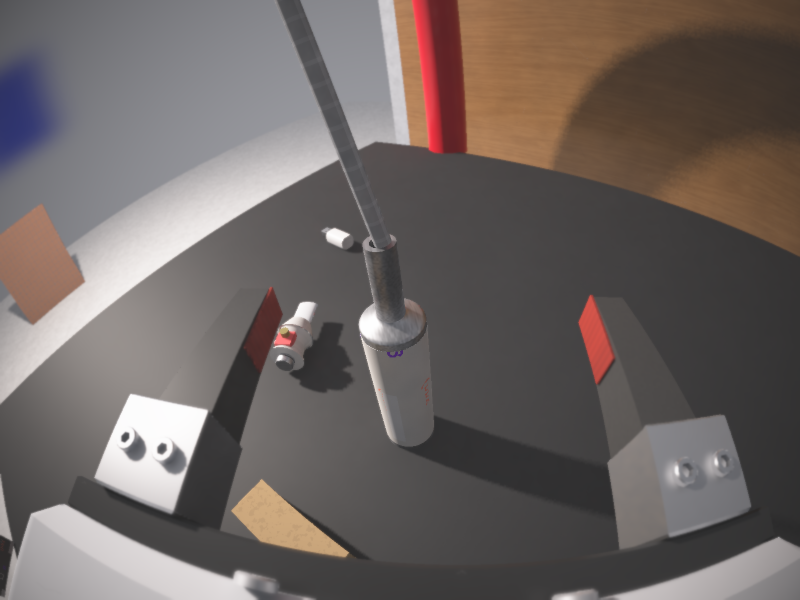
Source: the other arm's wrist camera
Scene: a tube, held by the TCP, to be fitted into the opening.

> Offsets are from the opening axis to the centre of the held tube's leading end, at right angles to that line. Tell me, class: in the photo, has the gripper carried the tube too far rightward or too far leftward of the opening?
It has carried it too far rightward.
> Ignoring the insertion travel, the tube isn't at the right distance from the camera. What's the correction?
Move it farther from the camera.
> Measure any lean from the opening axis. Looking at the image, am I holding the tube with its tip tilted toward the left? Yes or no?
No
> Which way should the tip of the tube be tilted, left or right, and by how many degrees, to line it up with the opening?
Left, 10 degrees
